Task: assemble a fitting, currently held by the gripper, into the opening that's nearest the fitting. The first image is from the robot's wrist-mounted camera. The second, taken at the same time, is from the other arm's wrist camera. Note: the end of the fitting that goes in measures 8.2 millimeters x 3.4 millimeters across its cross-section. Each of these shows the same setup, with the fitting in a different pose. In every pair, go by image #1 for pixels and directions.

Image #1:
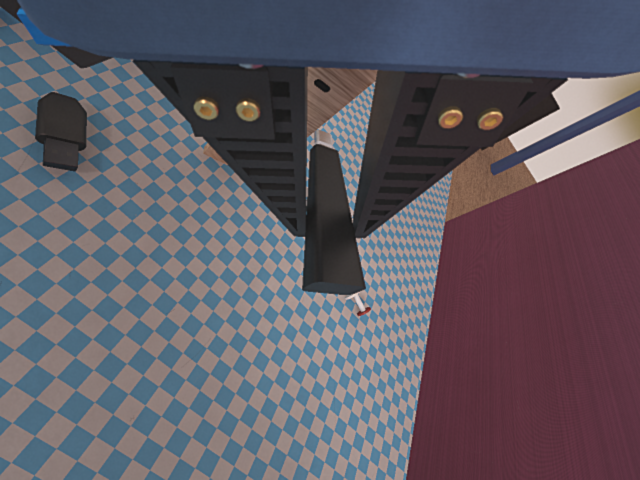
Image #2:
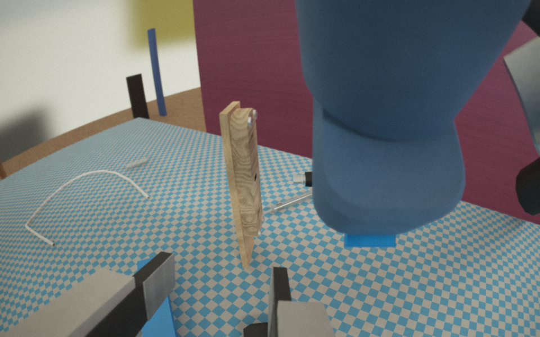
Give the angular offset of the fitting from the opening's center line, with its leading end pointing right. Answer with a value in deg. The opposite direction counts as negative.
-2
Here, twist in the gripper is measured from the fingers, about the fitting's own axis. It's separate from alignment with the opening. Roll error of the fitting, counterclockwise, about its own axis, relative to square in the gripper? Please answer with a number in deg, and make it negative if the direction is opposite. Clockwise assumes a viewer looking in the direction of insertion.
-28
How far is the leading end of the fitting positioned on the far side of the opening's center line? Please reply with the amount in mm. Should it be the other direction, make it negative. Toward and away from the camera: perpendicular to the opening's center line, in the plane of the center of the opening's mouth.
1.3
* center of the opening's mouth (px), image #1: (322, 85)
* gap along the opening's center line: 28.2 mm

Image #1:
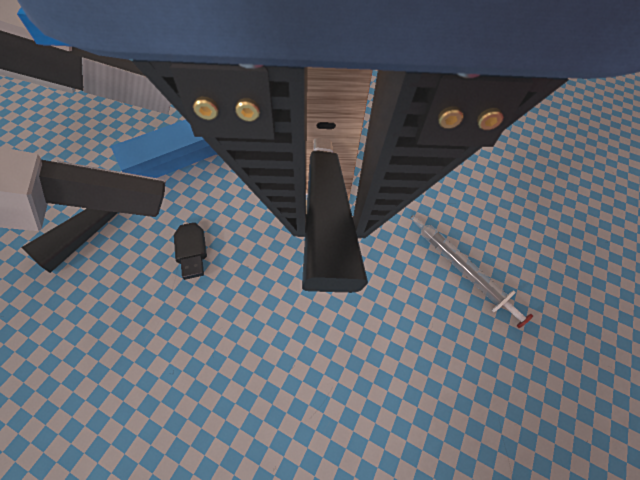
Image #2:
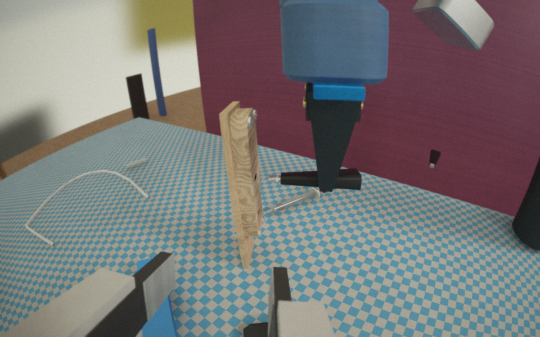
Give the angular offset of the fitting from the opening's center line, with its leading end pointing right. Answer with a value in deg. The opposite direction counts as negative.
-2
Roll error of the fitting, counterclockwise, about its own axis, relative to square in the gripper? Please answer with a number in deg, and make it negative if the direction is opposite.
-12
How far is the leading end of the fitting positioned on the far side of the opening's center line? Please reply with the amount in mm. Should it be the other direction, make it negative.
-0.7
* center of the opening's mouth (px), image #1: (326, 125)
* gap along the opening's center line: 10.2 mm

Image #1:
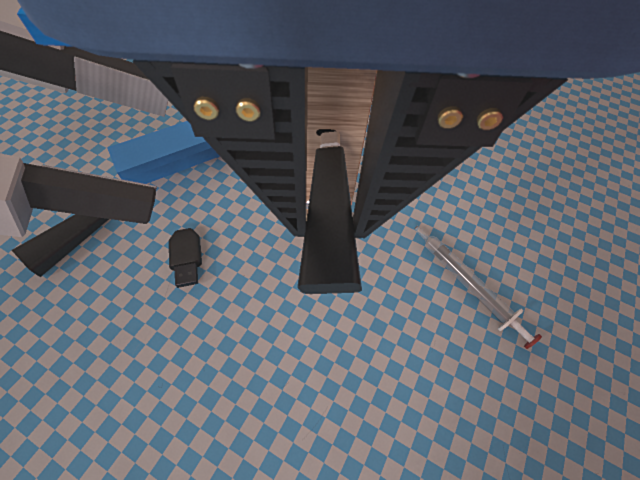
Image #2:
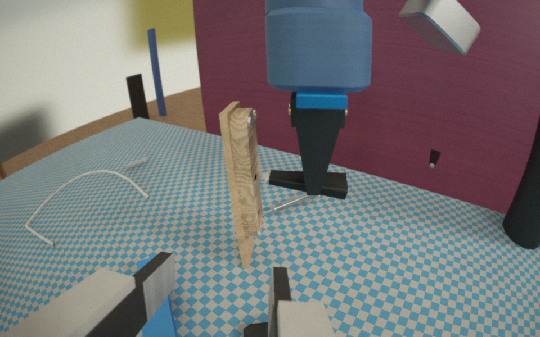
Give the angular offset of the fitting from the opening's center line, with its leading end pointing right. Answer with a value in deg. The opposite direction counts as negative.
1
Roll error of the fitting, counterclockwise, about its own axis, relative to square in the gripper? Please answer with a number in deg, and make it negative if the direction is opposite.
12
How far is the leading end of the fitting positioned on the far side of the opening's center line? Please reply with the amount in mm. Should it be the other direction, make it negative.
-0.4
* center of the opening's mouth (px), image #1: (326, 132)
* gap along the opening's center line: 1.7 mm

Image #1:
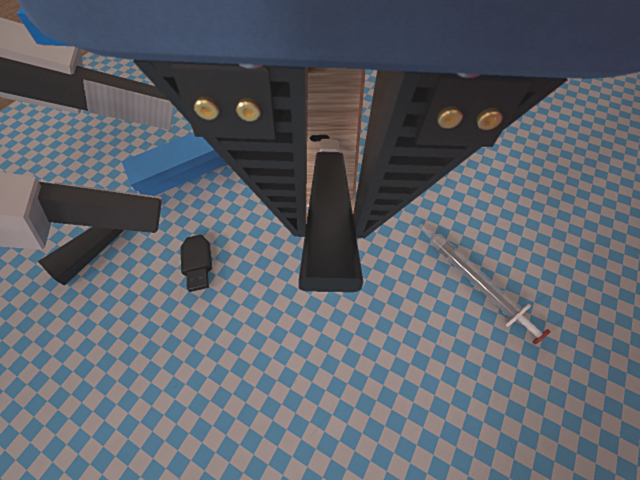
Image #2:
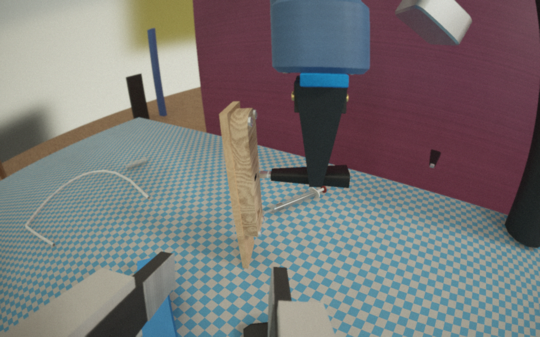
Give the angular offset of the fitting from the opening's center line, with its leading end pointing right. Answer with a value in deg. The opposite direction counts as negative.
0
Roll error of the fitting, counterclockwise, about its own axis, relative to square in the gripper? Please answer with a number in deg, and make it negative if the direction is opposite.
0
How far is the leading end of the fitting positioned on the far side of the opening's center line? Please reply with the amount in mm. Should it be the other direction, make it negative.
-0.4
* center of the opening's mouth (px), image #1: (319, 138)
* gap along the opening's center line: 2.7 mm

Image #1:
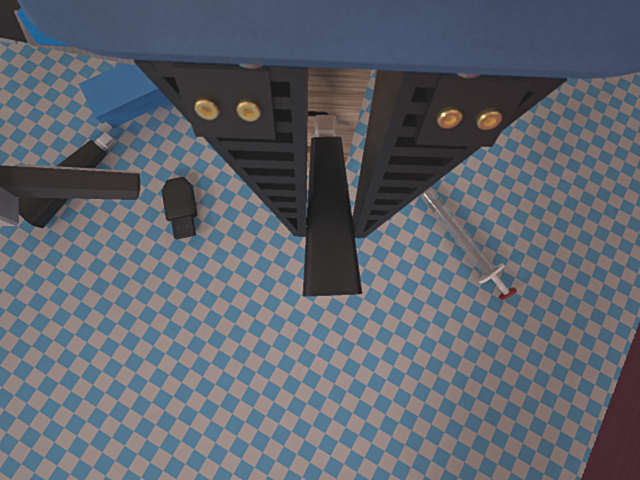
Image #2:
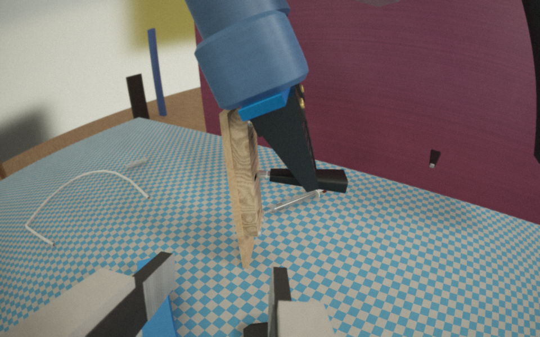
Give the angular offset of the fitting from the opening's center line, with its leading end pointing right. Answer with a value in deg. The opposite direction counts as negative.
-3
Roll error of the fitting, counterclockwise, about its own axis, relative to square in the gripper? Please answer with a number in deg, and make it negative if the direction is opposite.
0
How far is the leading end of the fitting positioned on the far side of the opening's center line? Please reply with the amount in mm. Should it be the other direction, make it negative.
-1.2
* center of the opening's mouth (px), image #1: (316, 114)
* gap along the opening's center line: 1.6 mm
